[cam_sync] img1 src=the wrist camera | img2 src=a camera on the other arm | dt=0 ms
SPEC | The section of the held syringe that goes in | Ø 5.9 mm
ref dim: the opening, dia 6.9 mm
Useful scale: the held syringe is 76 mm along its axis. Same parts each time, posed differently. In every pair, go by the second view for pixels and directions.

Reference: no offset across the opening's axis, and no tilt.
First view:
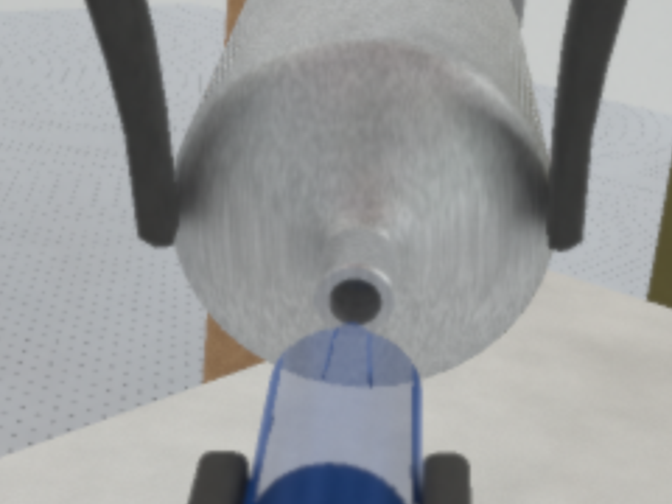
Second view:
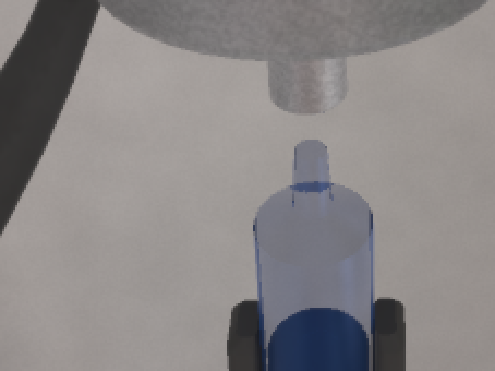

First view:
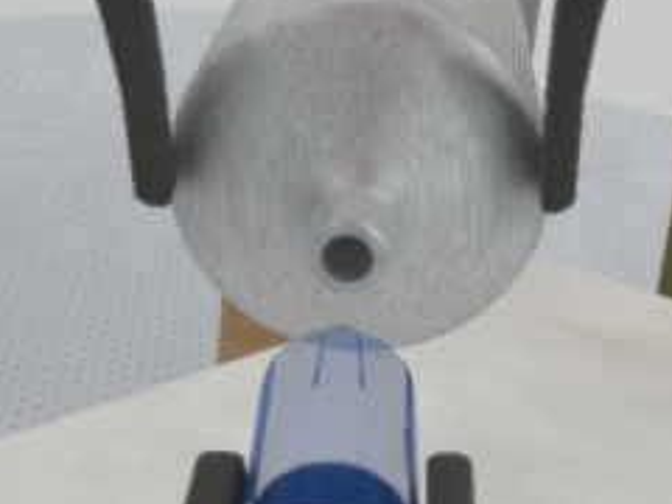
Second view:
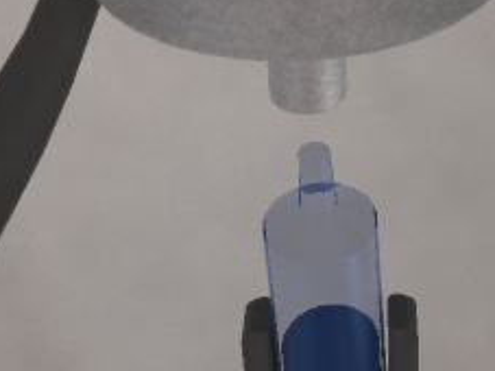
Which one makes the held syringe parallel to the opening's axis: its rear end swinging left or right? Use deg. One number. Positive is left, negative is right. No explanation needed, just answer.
2
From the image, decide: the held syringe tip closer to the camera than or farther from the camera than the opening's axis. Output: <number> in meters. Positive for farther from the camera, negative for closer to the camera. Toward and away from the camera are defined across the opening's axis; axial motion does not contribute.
0.0046
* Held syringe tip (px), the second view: [313, 151]
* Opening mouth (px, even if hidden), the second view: [308, 92]
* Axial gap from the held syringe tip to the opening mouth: 0.0137 m

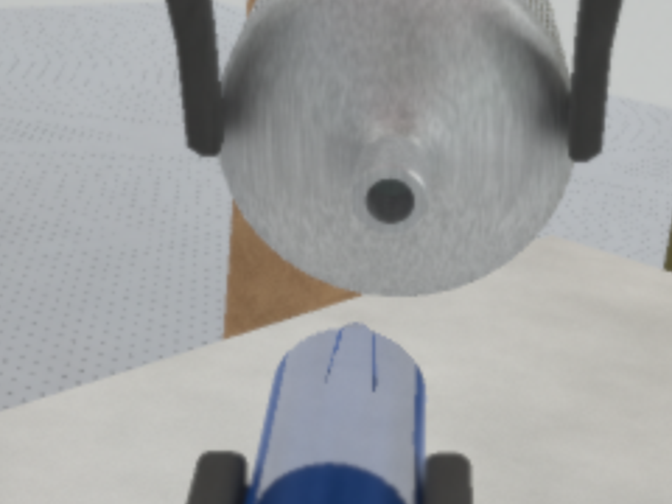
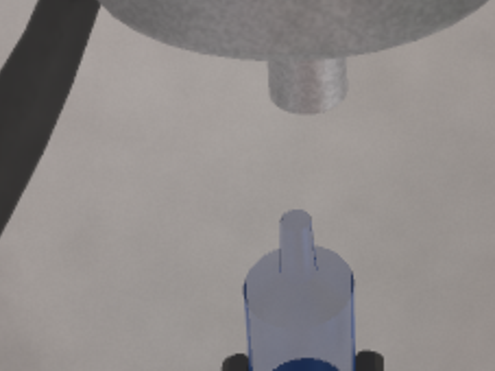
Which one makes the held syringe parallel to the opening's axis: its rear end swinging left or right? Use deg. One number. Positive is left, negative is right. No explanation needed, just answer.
0
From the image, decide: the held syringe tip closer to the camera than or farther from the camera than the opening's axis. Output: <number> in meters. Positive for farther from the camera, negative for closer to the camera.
0.0065
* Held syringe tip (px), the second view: [295, 220]
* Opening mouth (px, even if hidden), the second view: [308, 92]
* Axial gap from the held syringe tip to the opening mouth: 0.0279 m

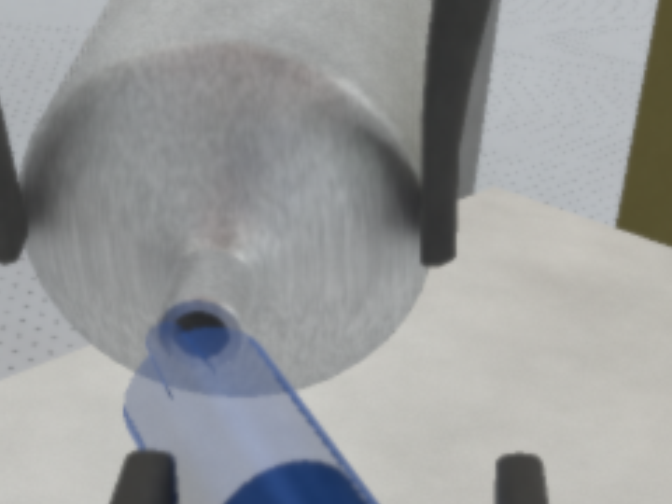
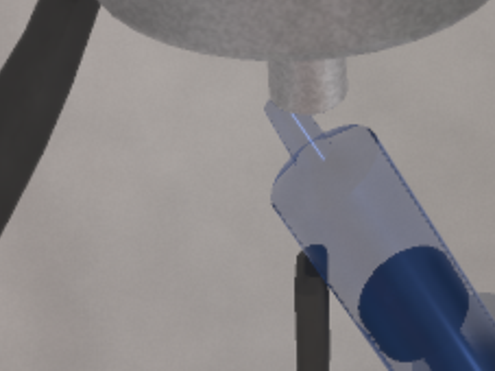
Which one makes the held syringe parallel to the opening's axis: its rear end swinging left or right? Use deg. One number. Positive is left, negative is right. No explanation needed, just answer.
27
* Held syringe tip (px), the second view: [278, 101]
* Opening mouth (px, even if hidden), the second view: [308, 92]
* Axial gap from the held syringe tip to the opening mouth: 0.0012 m
